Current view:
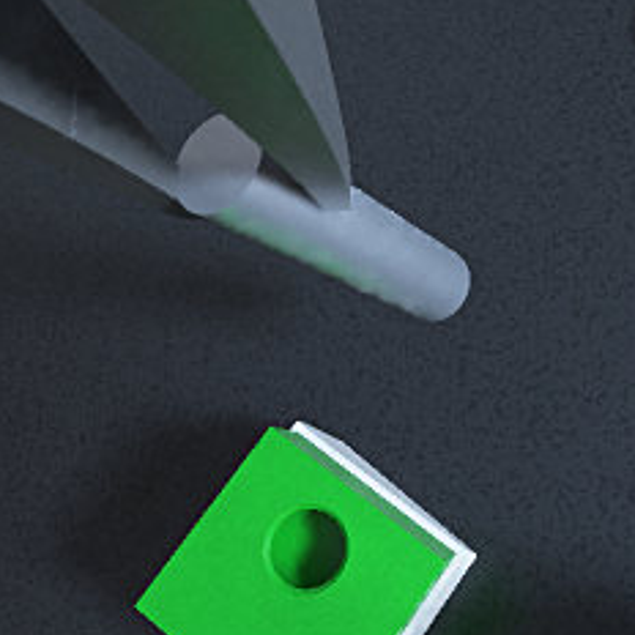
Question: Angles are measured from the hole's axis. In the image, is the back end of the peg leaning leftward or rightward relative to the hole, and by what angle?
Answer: Leftward, 20°
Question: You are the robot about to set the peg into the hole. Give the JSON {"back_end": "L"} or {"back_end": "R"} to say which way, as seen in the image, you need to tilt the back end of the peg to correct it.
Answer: {"back_end": "R"}
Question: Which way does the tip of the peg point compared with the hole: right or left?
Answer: Right
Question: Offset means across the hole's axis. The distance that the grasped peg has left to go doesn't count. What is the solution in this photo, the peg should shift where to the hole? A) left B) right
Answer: A
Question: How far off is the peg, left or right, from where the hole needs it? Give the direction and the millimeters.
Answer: 30.5 mm right
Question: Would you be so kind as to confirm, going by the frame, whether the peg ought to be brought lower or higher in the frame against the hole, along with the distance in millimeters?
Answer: Lower, 59.7 mm
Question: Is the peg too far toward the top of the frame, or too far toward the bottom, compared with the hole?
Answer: Too far toward the top
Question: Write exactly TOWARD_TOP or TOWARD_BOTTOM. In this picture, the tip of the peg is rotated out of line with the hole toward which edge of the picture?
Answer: TOWARD_BOTTOM
